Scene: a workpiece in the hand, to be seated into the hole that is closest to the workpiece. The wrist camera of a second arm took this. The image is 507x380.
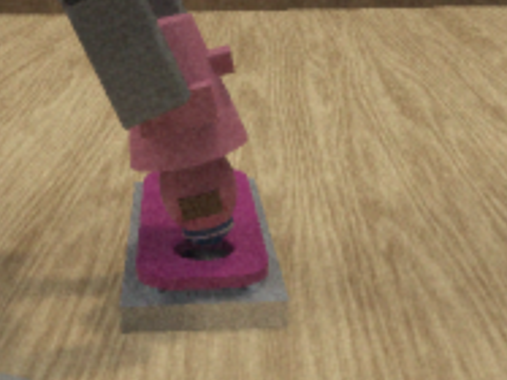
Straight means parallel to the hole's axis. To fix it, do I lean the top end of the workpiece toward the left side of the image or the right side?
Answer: Right side
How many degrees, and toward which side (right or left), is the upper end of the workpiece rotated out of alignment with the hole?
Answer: 12.1° to the left
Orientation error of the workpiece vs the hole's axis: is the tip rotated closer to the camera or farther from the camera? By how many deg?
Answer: Closer, 1.9°
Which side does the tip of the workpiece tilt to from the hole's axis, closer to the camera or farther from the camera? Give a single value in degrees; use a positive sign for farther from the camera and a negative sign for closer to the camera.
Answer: -1.9
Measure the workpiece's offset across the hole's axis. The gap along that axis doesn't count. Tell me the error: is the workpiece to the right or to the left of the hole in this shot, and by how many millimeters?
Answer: To the right, 2.1 millimeters
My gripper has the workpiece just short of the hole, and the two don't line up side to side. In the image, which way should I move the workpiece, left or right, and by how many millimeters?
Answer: Left, 2.1 mm
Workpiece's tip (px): [211, 241]
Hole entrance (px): [204, 247]
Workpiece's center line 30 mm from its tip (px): [187, 142]
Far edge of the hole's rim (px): [204, 236]
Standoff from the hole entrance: 0.0016 m
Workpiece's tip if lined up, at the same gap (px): [204, 242]
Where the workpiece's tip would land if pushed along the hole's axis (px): [211, 246]
